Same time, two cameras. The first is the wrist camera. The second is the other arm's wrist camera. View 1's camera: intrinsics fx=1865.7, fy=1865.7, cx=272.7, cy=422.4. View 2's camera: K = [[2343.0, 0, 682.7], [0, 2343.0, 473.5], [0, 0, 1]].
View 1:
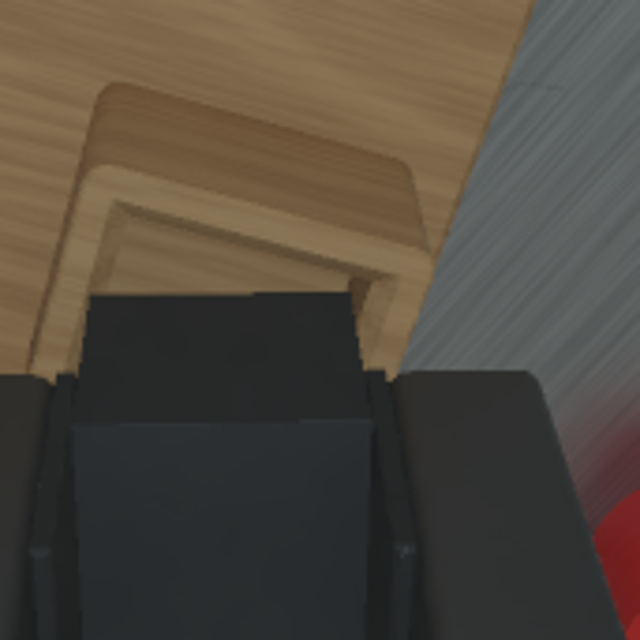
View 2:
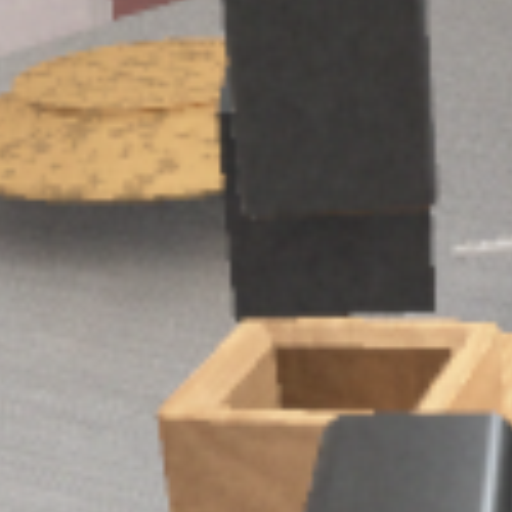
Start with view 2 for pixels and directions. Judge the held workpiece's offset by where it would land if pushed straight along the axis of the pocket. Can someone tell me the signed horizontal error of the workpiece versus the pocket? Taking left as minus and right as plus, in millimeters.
+1.3 mm
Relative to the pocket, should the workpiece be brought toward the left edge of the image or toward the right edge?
It should be brought toward the left edge.
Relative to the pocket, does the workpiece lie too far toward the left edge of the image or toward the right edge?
It lies too far toward the right edge.
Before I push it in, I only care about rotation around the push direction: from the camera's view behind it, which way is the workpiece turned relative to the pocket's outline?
Counterclockwise
